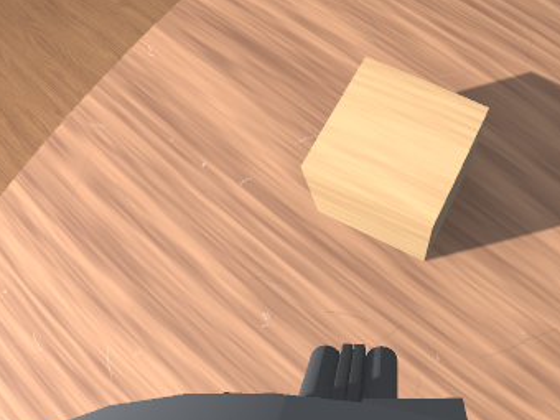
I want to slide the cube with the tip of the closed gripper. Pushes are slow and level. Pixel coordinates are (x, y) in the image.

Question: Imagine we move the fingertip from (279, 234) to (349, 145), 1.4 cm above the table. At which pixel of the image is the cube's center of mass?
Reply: (396, 163)

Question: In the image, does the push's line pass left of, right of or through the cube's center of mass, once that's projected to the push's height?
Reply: Left of it

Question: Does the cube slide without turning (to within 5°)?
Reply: No
